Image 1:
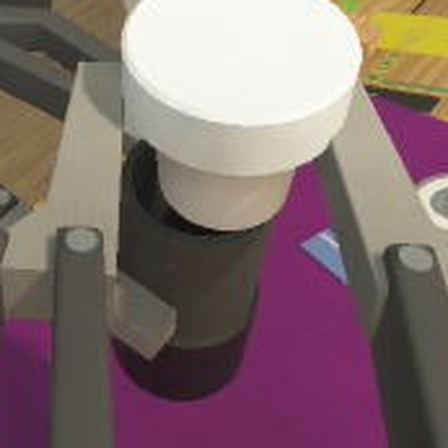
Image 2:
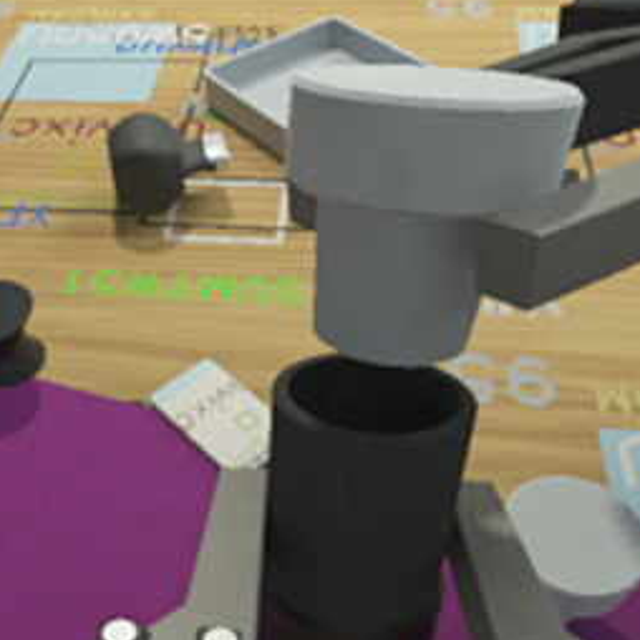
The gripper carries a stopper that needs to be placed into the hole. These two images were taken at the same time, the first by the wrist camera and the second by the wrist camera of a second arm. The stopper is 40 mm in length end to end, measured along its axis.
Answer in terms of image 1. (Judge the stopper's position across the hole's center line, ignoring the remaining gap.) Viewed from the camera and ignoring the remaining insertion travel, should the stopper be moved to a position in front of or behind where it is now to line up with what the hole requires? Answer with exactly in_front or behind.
behind
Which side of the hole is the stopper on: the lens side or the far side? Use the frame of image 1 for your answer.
the lens side
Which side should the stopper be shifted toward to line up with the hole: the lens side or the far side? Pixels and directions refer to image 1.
the far side
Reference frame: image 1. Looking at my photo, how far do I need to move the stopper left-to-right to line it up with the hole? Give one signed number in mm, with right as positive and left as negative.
-5.1 mm
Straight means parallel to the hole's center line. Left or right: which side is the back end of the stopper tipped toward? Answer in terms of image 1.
Left
